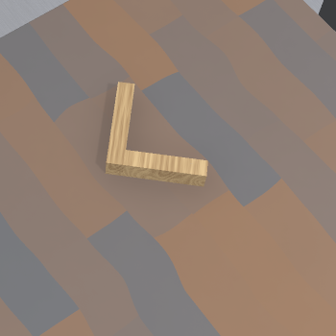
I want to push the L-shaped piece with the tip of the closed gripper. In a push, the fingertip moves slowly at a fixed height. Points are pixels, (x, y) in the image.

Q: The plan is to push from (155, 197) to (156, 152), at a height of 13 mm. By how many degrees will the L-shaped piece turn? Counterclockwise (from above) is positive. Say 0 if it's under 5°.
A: 21
